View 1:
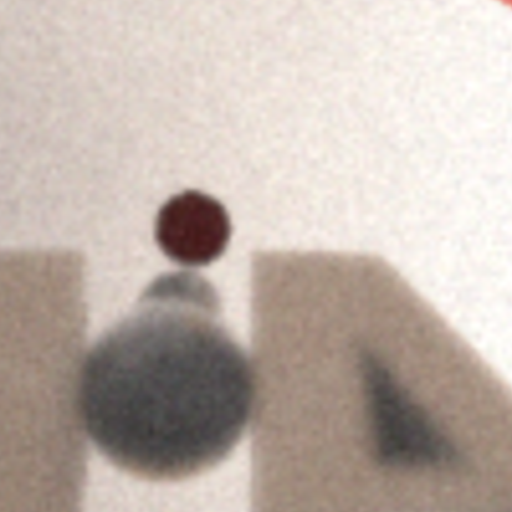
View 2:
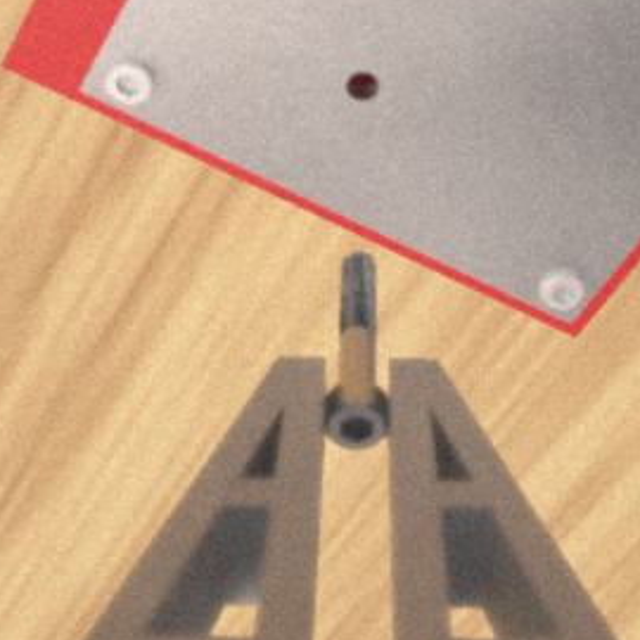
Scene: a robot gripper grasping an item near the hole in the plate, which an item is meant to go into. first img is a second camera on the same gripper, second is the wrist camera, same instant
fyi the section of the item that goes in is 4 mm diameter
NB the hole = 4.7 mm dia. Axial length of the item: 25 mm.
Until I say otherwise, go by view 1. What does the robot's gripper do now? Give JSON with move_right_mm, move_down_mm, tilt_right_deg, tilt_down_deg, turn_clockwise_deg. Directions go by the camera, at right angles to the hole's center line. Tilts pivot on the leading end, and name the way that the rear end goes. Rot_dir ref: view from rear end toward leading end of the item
{"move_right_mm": -0.2, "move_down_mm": -0.1, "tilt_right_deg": 0, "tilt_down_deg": 0, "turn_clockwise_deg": 0}
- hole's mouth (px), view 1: (192, 229)
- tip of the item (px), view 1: (182, 312)
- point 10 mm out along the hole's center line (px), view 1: (189, 245)
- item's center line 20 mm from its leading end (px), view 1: (169, 377)
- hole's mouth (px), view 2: (362, 86)
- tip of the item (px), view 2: (358, 264)
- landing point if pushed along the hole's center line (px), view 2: (361, 86)
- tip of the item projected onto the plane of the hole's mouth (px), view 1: (195, 230)
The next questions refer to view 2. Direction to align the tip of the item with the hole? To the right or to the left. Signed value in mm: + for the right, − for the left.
0.2
